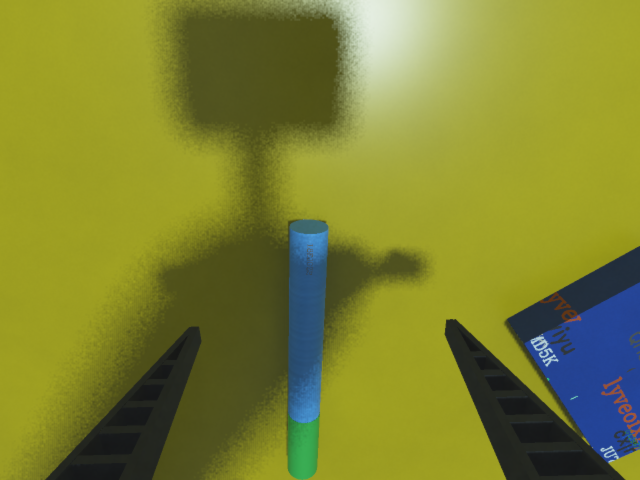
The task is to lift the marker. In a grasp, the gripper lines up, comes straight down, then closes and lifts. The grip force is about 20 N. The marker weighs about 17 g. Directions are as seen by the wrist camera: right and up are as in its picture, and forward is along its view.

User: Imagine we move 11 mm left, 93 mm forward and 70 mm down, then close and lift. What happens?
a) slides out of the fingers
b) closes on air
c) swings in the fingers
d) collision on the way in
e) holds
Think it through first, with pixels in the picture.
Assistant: Open fingertips: (229, 430) and (372, 426)
Their height above the table: 8 mm
Way in: clear.
The fingers overlap it by 9 mm from their tips.
Width at the pads: 16 mm
Once gripped, the pads press on it head-on.
Weight: about 17 g
Center of mass: (305, 363), 43 mm horizontally from the middle of where it's gripped
The pads can hold that.
Answer: e

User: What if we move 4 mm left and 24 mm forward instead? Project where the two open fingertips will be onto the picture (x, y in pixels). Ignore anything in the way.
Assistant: (207, 319) and (413, 313)

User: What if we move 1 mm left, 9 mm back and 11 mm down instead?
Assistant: (188, 380) and (450, 373)

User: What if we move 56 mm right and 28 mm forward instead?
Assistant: (374, 317) and (576, 311)

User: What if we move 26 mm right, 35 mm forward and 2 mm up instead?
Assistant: (293, 308) and (486, 303)

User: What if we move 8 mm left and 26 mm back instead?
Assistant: (137, 357) and (443, 348)

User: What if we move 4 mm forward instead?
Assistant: (203, 332) and (441, 325)

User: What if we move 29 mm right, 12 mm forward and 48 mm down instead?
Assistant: (299, 472) and (524, 466)

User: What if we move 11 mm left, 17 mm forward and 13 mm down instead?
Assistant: (180, 362) and (397, 356)
